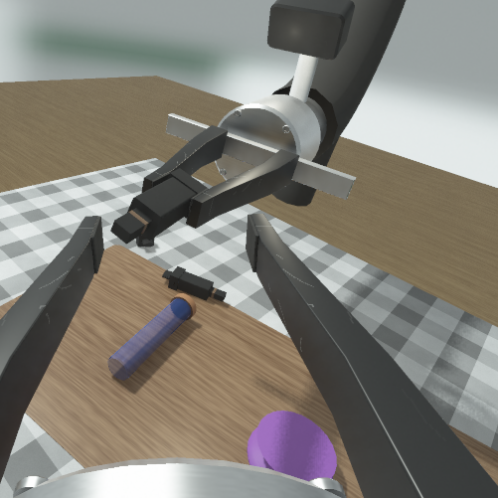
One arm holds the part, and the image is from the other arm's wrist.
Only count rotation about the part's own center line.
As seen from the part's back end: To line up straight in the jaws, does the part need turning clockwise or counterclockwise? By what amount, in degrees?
clockwise, 14°
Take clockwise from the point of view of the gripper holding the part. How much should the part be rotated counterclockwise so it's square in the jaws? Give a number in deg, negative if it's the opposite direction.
-14
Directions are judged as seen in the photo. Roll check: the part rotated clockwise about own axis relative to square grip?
yes
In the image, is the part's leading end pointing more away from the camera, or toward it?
toward
